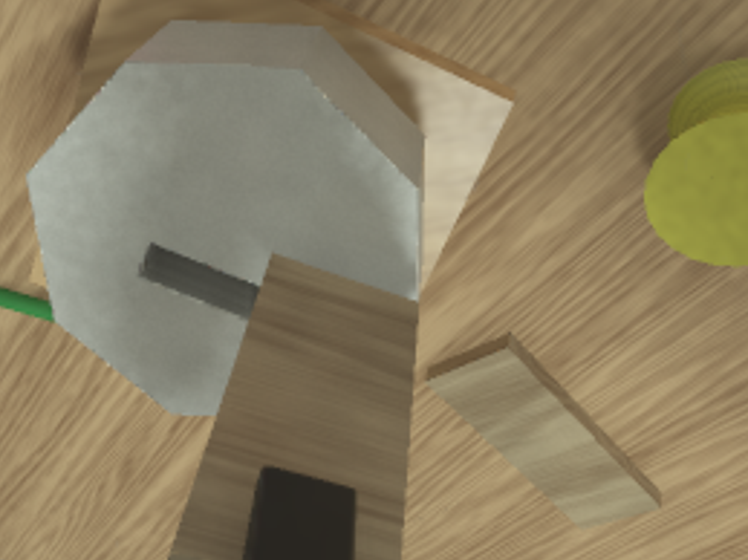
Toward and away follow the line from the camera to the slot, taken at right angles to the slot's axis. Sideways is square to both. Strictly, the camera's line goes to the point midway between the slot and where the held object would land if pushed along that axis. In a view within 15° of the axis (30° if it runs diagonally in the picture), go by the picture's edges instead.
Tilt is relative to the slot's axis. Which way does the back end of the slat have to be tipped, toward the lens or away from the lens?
Toward the lens
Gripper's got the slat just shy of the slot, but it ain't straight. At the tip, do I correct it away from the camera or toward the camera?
Away
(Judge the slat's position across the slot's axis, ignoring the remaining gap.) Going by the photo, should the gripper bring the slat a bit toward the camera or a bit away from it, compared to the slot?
A bit away from the camera, 13.8 mm.
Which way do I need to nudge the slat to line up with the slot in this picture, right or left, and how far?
Left, 23.3 mm
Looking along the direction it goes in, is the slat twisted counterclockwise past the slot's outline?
Yes.
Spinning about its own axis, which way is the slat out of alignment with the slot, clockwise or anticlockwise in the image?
It's out anticlockwise.
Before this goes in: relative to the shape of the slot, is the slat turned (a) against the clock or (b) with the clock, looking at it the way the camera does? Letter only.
a
